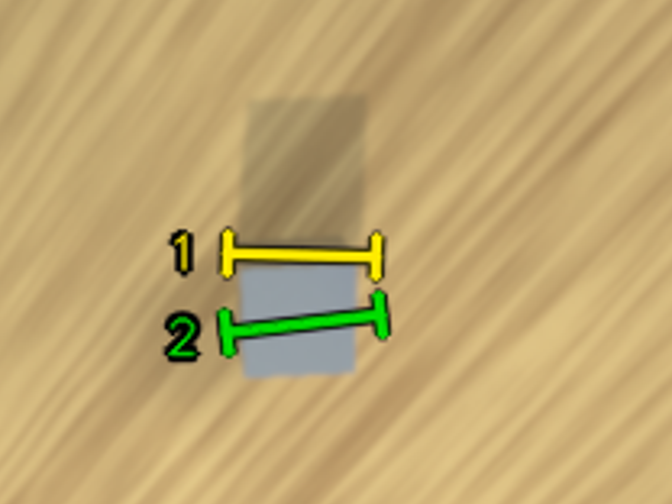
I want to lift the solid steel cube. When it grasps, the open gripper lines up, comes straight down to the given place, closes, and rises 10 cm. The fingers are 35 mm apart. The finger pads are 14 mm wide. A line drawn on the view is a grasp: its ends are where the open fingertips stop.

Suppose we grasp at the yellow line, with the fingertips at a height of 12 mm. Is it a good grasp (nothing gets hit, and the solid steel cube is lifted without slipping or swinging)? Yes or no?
Yes
